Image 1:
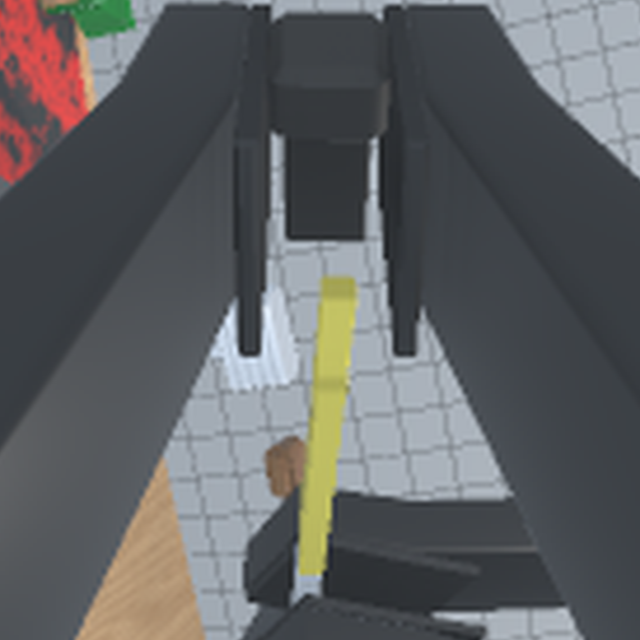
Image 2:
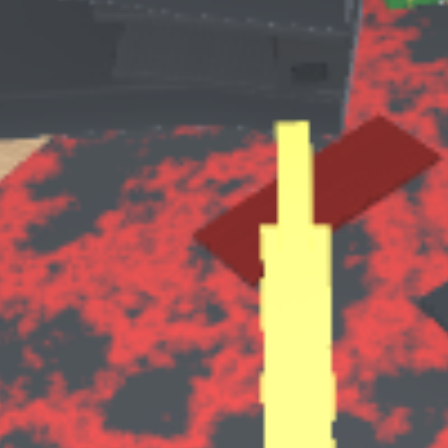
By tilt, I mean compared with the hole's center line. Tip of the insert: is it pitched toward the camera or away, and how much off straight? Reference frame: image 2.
Toward, 2°
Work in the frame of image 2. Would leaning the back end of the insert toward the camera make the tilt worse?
No
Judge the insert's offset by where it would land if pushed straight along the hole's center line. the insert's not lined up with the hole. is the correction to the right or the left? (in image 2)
to the right
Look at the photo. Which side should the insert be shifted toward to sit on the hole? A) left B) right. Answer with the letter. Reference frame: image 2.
B
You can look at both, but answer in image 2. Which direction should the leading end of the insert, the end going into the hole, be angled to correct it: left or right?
left
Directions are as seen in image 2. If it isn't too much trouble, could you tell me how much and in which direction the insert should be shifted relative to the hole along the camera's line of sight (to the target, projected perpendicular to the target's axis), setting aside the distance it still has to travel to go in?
2 mm away from the camera
